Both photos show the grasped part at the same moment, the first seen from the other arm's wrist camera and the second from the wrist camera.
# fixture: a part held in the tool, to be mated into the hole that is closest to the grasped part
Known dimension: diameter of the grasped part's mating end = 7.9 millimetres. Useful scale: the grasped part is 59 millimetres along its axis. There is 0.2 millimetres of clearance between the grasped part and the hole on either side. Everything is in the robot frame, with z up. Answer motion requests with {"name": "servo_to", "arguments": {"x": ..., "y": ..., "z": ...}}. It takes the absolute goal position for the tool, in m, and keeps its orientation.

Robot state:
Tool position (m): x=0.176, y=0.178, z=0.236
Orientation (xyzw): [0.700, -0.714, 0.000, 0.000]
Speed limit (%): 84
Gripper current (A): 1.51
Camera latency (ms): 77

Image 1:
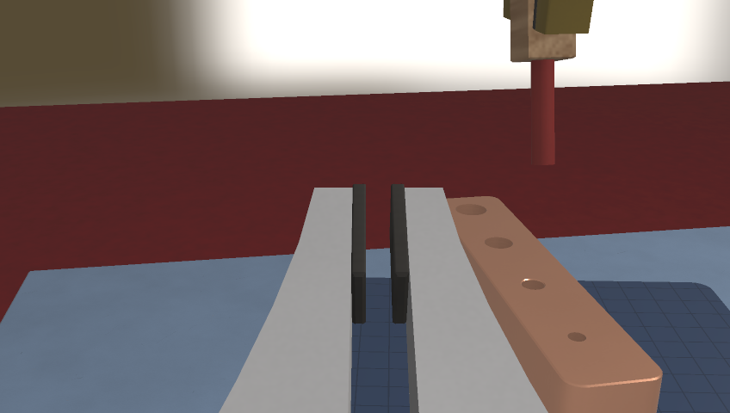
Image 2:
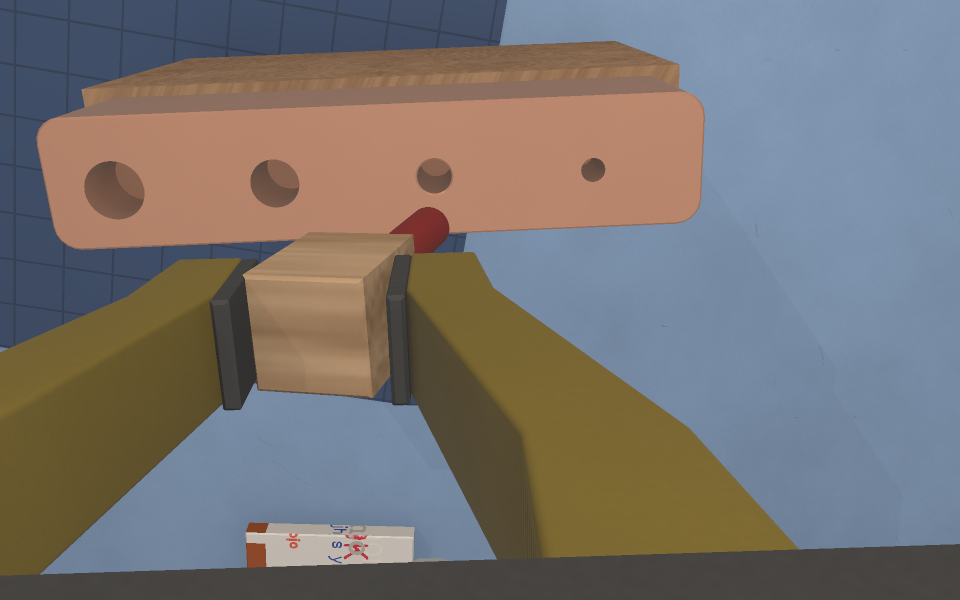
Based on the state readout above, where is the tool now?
x=0.176, y=0.178, z=0.236

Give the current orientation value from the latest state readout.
[0.700, -0.714, 0.000, 0.000]

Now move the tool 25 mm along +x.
{"name": "servo_to", "arguments": {"x": 0.201, "y": 0.178, "z": 0.236}}
